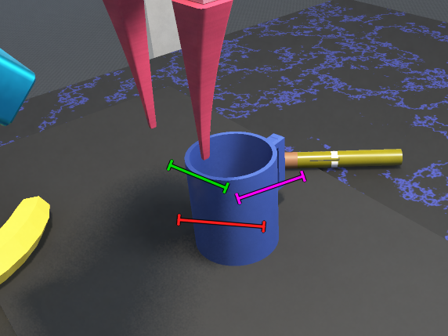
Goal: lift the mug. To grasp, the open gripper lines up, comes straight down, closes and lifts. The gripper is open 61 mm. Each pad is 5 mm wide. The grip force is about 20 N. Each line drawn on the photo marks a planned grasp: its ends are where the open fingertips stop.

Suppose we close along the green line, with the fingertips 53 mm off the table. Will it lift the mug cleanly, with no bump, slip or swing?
Yes
